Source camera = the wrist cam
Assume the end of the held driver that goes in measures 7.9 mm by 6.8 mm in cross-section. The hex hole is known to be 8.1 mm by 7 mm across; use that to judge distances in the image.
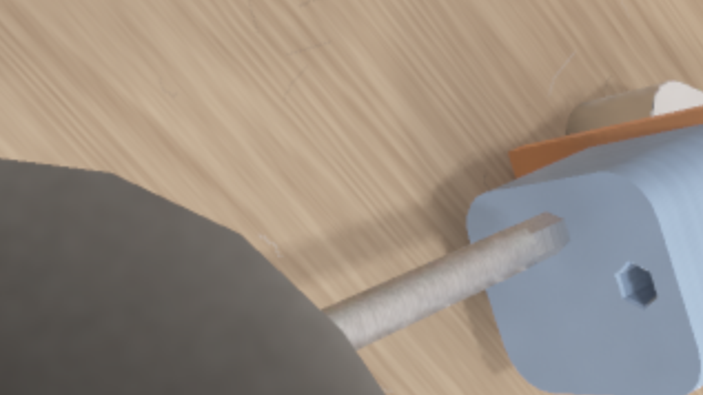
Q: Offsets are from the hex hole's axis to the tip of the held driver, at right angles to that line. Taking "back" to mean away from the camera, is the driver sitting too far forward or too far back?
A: too far back
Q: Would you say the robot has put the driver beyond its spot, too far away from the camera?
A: Yes
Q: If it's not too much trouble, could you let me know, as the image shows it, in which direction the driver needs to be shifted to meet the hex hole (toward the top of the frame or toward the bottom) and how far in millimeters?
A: Toward the bottom of the frame, 14.9 mm
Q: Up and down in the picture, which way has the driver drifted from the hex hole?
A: Up
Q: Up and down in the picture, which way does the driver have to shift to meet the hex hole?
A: Down
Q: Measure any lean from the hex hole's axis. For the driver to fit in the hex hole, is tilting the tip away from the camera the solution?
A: No
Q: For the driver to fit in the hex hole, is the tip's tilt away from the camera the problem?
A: Yes
